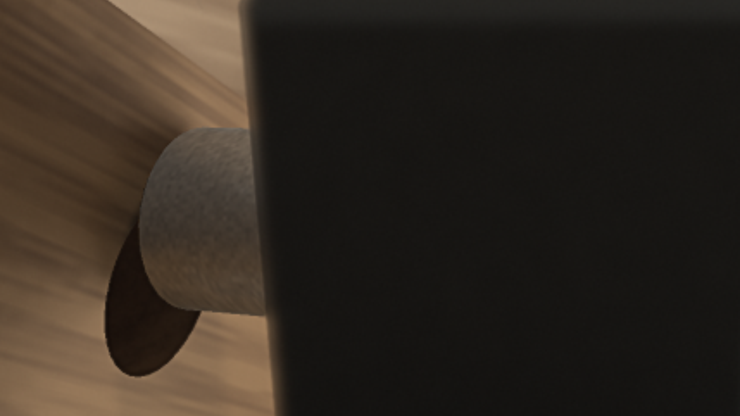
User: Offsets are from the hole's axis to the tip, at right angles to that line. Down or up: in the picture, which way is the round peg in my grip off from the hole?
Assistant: up

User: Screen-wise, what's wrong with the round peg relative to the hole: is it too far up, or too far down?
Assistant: It's too far up on the screen.

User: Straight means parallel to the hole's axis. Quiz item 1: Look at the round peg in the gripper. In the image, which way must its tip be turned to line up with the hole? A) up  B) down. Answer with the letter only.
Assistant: A

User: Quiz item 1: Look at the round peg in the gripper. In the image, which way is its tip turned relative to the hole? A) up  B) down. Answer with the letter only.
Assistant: B

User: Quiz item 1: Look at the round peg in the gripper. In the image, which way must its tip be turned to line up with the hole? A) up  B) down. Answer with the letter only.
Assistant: A

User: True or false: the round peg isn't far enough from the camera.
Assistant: True

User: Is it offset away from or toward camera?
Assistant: Toward

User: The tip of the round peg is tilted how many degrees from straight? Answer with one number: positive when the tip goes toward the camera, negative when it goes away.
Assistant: -7°
